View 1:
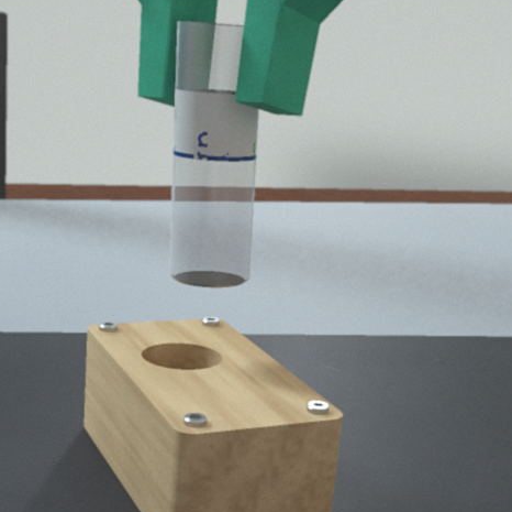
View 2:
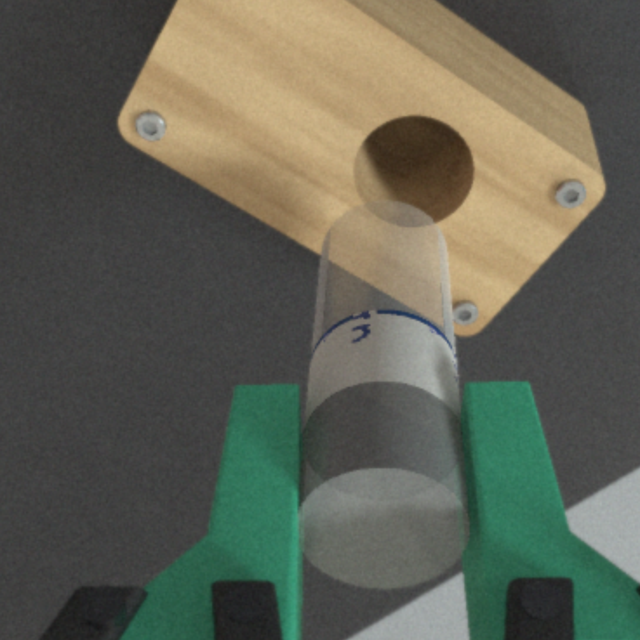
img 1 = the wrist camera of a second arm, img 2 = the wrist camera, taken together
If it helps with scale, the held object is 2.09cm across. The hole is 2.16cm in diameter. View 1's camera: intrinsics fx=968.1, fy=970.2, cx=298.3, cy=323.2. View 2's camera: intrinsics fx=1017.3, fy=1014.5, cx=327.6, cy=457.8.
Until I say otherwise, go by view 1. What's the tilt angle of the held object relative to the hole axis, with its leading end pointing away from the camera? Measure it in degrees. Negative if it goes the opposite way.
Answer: -1
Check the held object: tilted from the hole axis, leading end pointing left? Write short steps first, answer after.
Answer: Leading end at [209, 278]
50 mm back along its center line: [218, 82]
If it were straight, that would be at [223, 82]
The difference has a component of 5.8 px left
At about 4.07 px/mm, that's 5.8 / 4.07 = 1.4 mm
Its tail end leans asin(1.4 / 50) = 2° that way, so its leading end points right
Answer: No
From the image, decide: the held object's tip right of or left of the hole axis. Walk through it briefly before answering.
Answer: Leading end at [209, 278], hole at [182, 355]
Gap along the axis ≈ 21.5 mm
Pushed straight in, it lands at [204, 356]
Its miss has a component of 21.9 px right
Scale that way ≈ 3.76 px/mm
Offset = 21.9 / 3.76 = 5.8 mm
Answer: Right
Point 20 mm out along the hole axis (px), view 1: [186, 283]
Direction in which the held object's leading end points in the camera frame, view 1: [-0.07, 0.96, 0.27]
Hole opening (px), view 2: [413, 173]
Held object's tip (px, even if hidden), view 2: [383, 254]
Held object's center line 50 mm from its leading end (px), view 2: [382, 455]
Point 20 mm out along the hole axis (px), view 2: [411, 230]
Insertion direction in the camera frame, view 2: [0.08, -0.67, 0.74]
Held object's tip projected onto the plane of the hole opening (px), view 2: [388, 192]
